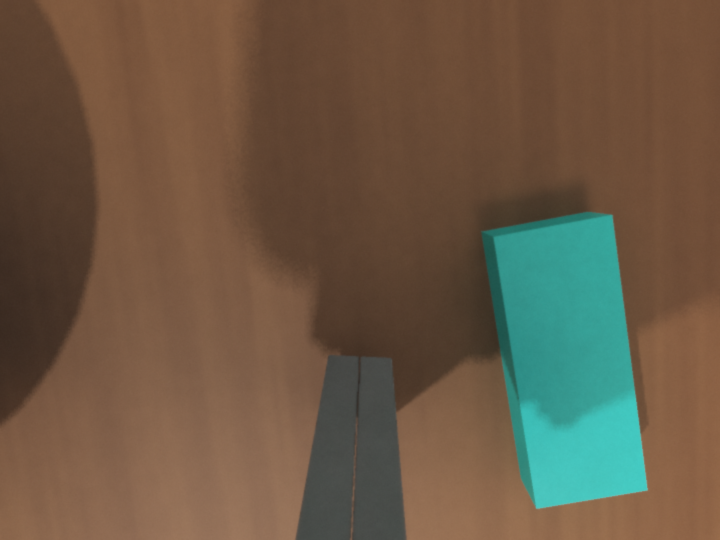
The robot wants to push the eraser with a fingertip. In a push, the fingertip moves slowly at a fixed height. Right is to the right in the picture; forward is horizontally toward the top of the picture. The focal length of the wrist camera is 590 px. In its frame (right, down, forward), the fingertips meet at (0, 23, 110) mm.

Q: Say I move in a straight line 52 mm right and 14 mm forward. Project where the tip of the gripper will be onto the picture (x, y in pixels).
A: (642, 321)

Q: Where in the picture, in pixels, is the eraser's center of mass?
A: (562, 358)

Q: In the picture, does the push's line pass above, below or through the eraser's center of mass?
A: Above it

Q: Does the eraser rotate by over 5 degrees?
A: Yes

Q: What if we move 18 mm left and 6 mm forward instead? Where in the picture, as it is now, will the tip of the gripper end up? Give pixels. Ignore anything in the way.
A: (259, 363)

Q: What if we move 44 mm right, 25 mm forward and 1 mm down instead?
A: (602, 259)
